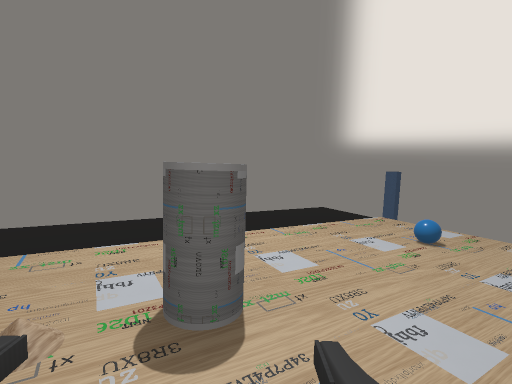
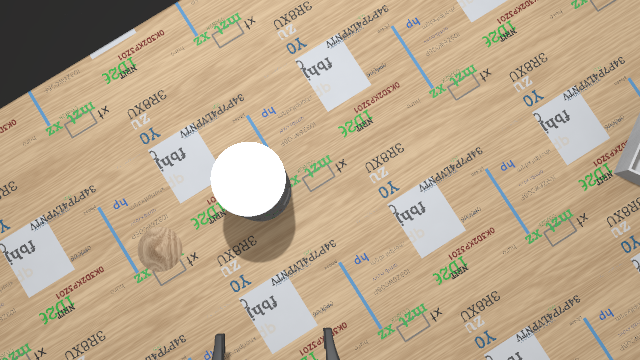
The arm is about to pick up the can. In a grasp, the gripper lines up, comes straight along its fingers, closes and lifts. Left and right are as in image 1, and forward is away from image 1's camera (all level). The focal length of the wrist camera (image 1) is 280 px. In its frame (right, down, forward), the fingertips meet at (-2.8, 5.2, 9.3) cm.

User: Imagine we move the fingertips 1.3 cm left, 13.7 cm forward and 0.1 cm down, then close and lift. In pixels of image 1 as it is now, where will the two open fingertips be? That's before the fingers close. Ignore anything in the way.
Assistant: (148, 238) and (263, 241)

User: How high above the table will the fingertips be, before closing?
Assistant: 6.0 cm

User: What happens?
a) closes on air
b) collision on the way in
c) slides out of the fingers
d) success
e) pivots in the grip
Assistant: d
